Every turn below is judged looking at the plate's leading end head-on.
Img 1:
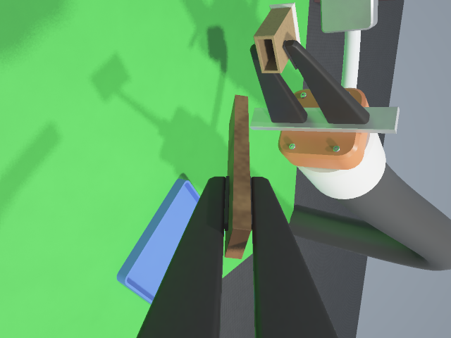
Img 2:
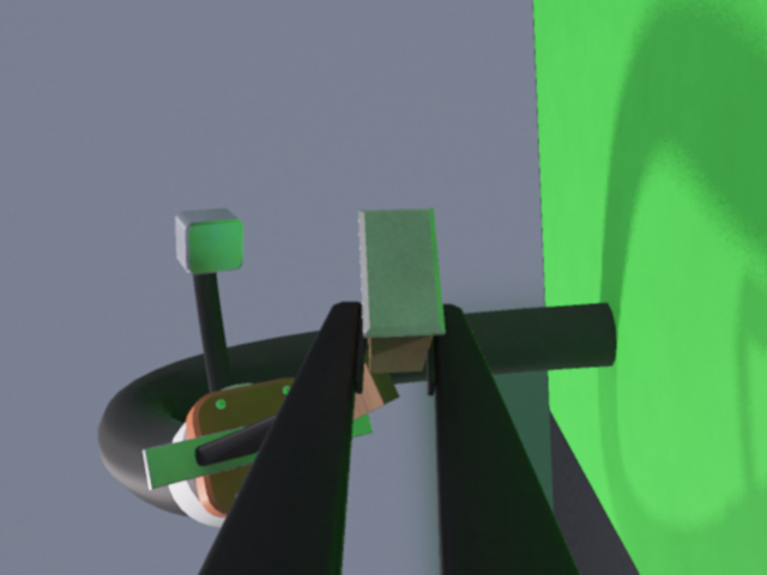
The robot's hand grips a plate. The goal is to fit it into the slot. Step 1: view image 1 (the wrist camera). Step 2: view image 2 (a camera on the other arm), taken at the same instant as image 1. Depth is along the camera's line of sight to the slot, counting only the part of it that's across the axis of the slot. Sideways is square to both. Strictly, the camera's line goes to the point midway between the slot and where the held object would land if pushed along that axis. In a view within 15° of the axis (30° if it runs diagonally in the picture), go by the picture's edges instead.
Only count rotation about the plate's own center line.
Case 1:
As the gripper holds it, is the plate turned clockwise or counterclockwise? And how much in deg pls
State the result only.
9.9 degrees counterclockwise

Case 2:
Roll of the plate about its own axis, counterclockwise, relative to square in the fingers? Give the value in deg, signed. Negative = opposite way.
9.9
